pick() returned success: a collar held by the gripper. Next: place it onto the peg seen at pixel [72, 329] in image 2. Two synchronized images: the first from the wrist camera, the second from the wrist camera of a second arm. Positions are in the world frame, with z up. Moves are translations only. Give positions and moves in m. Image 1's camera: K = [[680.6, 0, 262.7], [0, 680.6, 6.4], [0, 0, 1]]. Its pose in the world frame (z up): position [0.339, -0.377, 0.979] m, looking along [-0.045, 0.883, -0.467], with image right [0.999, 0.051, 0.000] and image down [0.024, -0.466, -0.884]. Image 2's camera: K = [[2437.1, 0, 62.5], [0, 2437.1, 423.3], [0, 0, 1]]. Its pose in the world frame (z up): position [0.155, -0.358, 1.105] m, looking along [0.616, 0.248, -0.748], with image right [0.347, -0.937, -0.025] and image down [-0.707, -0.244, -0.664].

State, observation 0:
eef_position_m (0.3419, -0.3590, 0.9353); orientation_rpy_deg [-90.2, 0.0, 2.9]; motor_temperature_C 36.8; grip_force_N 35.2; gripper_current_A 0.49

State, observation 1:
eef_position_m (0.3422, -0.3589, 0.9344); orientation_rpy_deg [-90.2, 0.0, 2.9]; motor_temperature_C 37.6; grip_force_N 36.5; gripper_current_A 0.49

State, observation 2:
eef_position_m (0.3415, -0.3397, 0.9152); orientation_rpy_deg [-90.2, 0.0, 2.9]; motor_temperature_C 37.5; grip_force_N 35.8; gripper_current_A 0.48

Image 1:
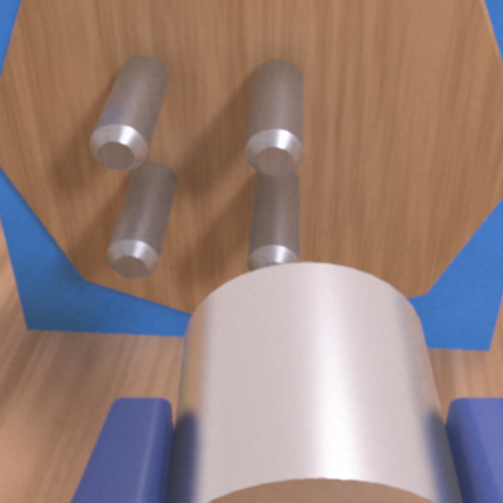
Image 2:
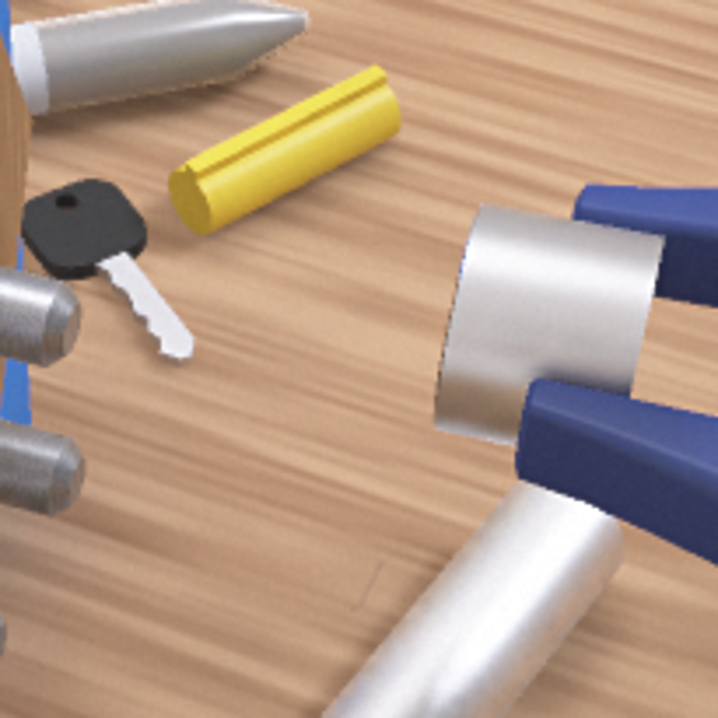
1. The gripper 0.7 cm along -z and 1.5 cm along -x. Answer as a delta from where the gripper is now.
(-0.0150, 0.0000, -0.0070)
